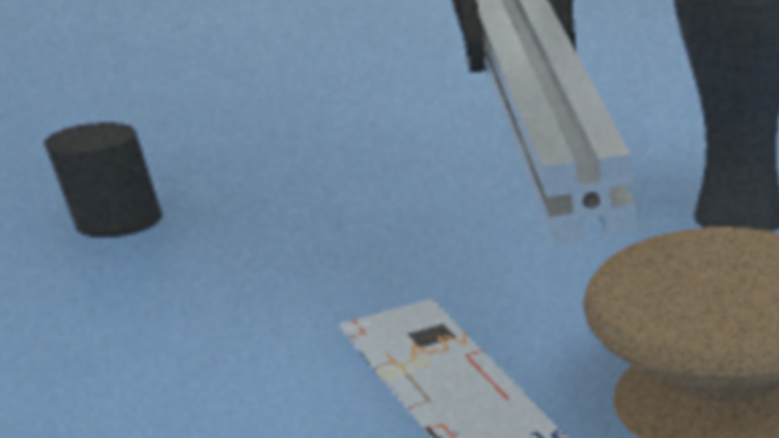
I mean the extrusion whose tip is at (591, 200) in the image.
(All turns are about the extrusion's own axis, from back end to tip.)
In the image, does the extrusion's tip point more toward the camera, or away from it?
Toward
